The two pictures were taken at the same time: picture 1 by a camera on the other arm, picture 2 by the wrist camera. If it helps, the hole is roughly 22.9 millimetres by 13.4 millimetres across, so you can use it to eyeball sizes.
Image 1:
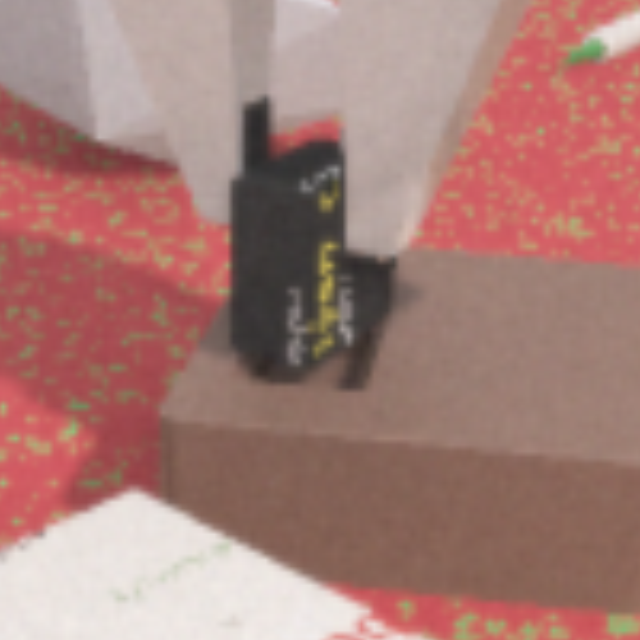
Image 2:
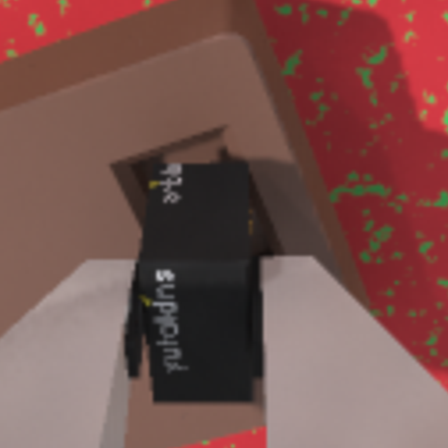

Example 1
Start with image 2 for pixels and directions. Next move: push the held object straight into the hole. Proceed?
Not yet. Turn the held object 18.8° counterclockwise, as seen from its back end. Then push it straight in.

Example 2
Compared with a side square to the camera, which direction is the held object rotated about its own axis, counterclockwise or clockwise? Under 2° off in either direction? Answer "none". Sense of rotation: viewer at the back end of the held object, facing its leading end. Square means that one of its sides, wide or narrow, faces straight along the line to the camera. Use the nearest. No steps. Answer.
counterclockwise
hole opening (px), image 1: [313, 343]
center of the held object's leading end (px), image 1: [314, 332]
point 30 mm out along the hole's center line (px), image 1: [317, 123]
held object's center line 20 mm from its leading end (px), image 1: [316, 187]
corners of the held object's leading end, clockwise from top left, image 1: [235, 350], [313, 298], [387, 314], [314, 369]
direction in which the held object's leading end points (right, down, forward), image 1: [0.00, 0.89, 0.45]
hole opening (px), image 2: [205, 224]
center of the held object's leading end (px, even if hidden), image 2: [204, 230]
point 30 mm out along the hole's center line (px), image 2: [197, 369]
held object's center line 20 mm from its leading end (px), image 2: [199, 322]
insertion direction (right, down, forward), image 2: [-0.02, -0.43, 0.90]
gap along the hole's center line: 1.6 mm
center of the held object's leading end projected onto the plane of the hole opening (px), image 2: [205, 224]
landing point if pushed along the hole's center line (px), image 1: [313, 343]
